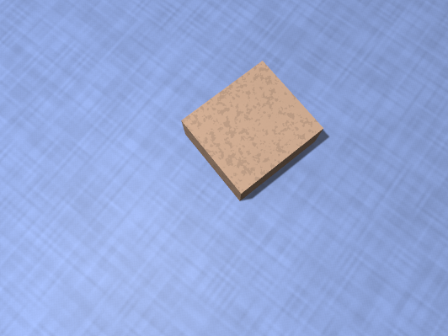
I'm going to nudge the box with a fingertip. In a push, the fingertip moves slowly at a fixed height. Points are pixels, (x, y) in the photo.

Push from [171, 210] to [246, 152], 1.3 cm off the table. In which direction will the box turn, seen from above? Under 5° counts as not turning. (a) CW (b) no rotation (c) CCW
c
